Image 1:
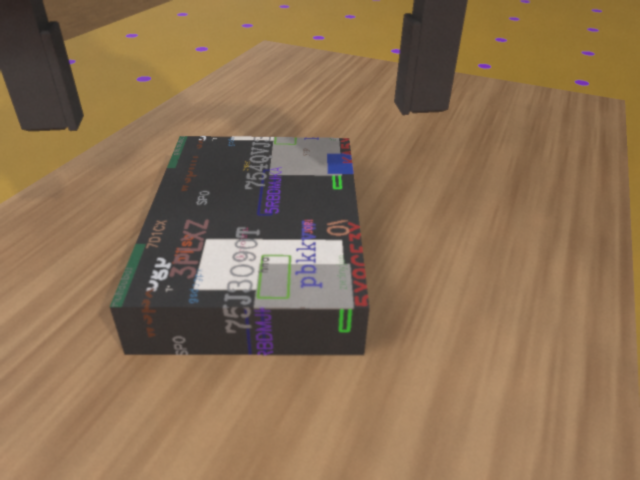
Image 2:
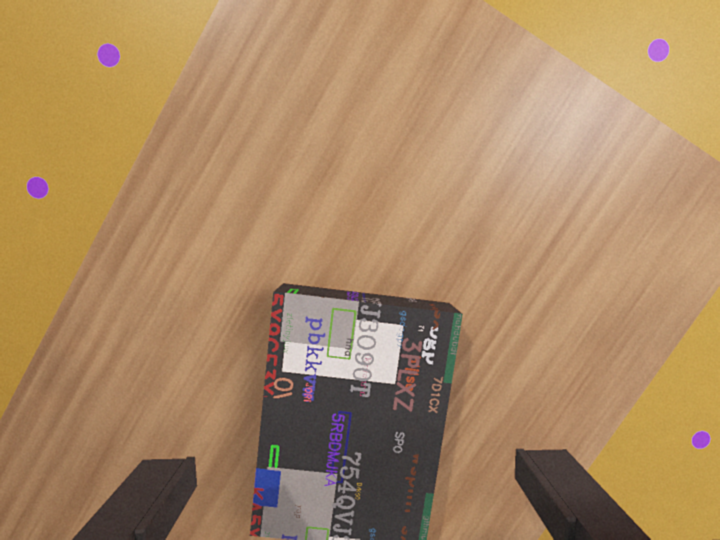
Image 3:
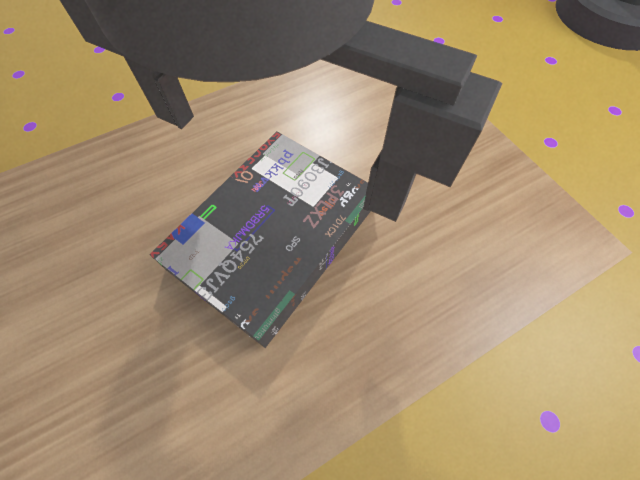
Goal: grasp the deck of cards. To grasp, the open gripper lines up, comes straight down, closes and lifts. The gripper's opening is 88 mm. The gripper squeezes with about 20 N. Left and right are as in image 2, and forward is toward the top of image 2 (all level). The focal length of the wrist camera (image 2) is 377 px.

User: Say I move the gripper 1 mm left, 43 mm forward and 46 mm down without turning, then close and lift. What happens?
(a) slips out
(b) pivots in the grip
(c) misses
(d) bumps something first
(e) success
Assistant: a

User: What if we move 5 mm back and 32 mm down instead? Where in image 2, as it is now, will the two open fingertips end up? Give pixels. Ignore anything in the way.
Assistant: (233, 425) and (476, 420)

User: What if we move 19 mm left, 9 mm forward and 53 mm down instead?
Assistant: (202, 366) and (416, 362)

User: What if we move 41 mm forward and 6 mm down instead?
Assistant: (198, 320) and (512, 315)

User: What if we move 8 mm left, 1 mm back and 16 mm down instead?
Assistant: (192, 440) and (468, 434)

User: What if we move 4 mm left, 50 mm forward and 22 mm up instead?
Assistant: (116, 312) and (551, 304)
